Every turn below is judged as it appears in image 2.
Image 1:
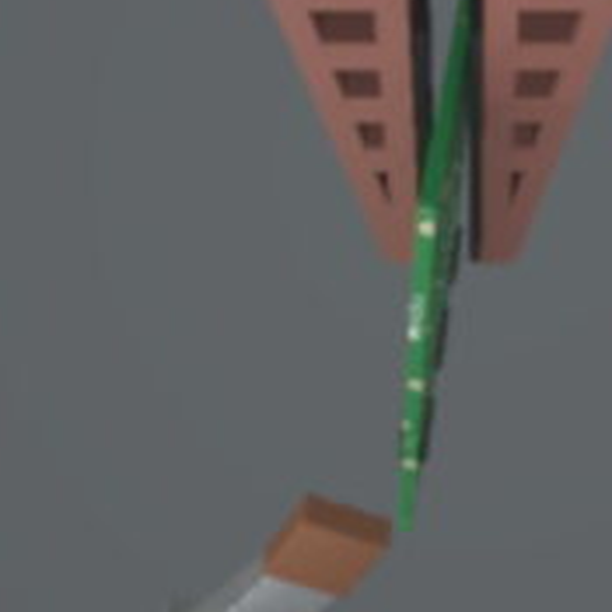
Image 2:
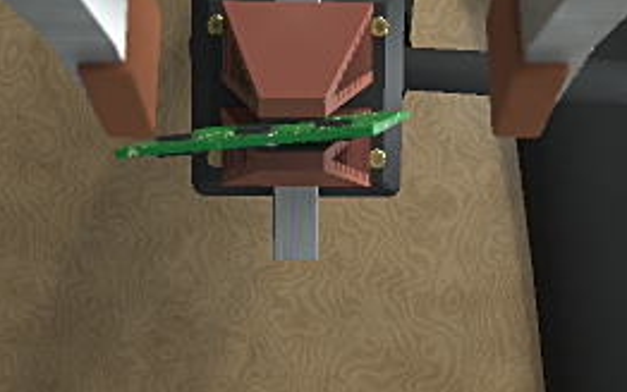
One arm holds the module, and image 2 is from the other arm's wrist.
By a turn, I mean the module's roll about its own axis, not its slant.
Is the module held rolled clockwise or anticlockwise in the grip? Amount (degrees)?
7° anticlockwise
